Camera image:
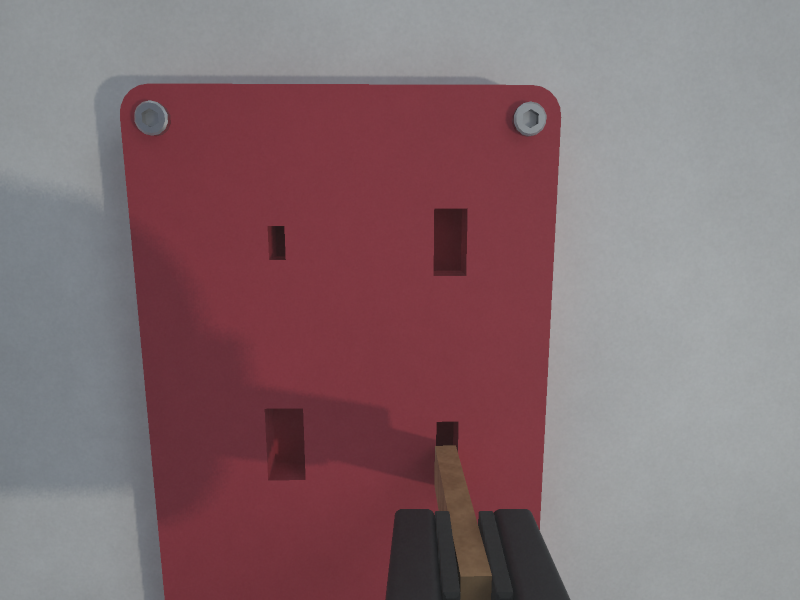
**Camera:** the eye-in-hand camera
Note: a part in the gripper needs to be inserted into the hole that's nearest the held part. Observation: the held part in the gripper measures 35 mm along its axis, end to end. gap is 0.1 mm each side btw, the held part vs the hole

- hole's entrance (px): (447, 442)
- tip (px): (445, 465)
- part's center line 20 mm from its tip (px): (459, 532)
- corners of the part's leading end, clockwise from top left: (434, 445), (455, 445), (454, 485), (434, 485)
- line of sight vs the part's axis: 29 degrees
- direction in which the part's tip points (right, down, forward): [-0.02, -0.20, 0.98]
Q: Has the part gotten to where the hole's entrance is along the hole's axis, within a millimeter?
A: yes
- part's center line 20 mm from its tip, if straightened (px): (459, 530)
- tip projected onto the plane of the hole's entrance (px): (444, 465)
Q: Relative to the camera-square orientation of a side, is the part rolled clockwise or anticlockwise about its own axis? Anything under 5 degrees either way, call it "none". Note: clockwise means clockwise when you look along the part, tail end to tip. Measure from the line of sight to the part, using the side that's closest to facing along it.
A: clockwise
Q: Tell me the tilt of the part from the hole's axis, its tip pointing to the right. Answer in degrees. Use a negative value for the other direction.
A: 0
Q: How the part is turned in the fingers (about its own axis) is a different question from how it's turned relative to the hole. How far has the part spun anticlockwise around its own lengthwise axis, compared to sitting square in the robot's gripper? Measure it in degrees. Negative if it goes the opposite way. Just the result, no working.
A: 0
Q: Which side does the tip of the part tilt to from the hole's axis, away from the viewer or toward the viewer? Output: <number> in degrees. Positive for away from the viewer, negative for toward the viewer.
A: -1
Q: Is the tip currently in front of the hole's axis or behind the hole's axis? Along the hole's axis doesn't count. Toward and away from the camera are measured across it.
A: behind
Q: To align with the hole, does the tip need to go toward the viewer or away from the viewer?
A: toward
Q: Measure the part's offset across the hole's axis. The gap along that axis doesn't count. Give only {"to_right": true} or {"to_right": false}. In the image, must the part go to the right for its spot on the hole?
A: {"to_right": true}
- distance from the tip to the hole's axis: 4 mm
